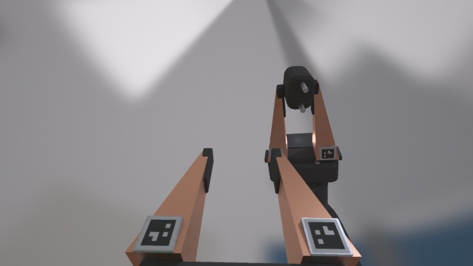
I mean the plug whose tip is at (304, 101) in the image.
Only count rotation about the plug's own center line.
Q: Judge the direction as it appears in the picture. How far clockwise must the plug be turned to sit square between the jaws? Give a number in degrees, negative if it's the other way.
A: -9.2
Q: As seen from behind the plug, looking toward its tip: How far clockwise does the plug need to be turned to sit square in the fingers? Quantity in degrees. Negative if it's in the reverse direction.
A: 9.2
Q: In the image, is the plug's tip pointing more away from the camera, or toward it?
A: Toward
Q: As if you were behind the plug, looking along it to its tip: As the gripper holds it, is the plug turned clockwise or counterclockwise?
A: Counterclockwise
